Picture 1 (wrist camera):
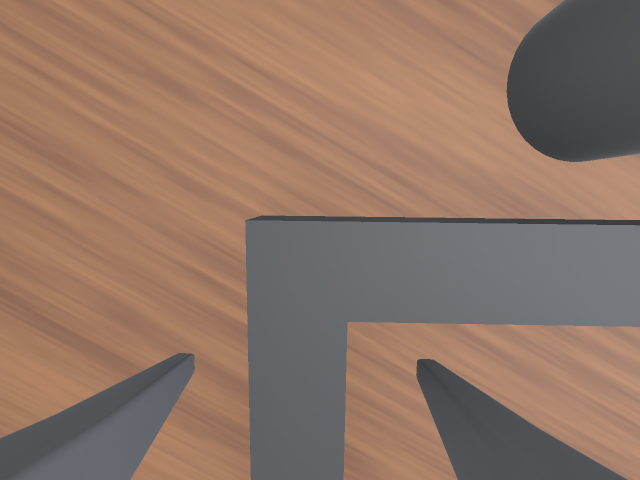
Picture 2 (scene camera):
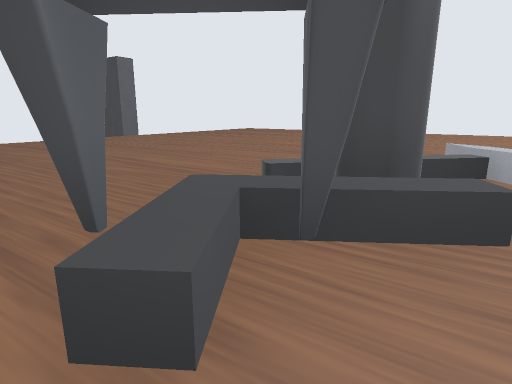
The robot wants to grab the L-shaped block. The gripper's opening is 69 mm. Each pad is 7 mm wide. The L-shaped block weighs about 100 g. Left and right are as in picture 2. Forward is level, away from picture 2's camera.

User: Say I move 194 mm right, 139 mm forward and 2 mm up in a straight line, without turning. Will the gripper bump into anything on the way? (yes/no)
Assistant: yes
